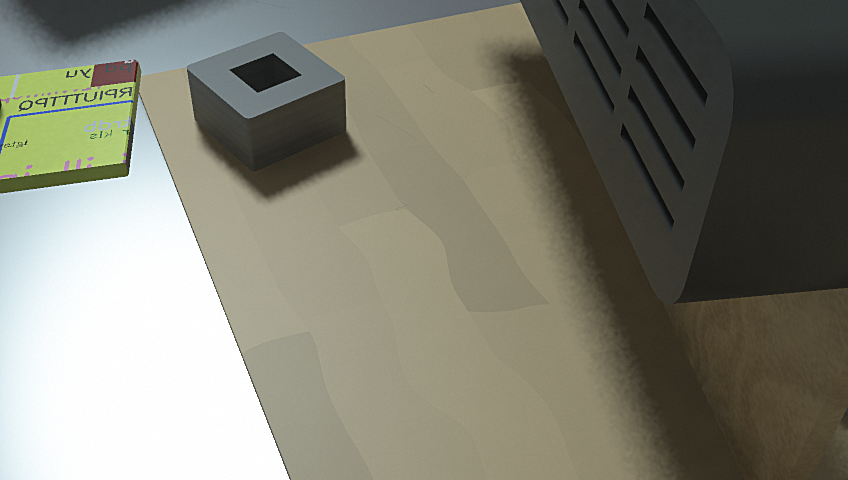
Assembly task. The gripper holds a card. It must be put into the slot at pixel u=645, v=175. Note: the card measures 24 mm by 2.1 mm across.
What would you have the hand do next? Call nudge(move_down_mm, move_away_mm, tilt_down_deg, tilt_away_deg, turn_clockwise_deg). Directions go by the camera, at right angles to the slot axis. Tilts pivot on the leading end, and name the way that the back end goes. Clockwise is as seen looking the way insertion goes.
nudge(13.5, 10.4, -4, -3, 0)
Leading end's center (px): (133, 113)
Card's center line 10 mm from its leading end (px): (56, 124)
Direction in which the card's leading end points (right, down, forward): [0.99, -0.14, 0.07]
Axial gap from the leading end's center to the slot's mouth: 73 mm
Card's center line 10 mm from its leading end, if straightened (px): (54, 118)
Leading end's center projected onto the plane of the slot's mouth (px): (667, 81)
